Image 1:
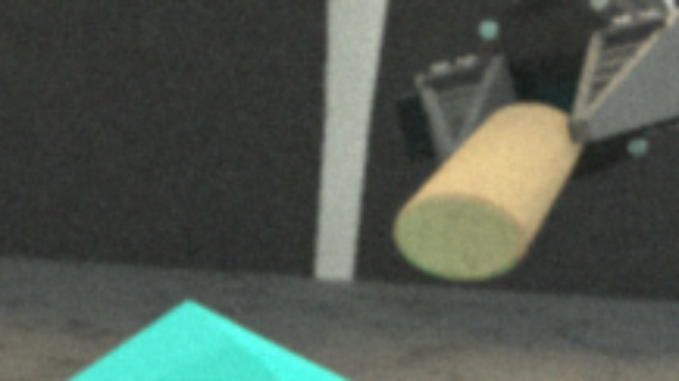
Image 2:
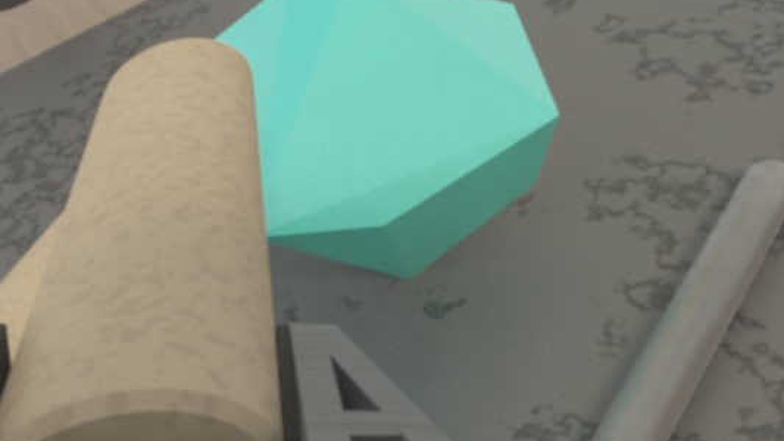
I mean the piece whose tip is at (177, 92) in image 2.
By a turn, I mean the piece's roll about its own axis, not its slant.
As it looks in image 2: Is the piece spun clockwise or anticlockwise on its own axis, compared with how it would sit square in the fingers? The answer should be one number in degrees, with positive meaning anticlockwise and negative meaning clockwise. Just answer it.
20
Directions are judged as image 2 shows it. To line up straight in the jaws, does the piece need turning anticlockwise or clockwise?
clockwise
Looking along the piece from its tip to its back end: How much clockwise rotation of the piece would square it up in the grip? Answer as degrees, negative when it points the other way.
-20
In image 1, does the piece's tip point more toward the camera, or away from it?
toward
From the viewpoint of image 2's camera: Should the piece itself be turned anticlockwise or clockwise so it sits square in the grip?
clockwise
